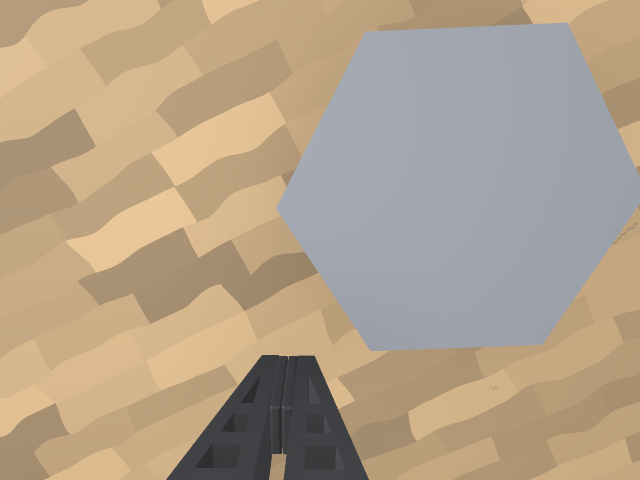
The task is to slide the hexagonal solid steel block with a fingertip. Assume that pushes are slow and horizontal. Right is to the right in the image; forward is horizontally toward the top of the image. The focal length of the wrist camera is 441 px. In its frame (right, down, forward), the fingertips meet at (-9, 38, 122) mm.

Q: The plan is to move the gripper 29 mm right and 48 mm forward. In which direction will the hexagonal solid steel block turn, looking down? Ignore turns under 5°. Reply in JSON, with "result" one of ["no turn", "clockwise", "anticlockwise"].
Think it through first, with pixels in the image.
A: The push goes from (288, 376) to (399, 205).
In the image, it goes mostly up.
The center of mass is at (449, 195).
The push's line passes left of the center of mass.
Pushing up, left of the center of mass, turns it clockwise.
Answer: {"result": "clockwise"}
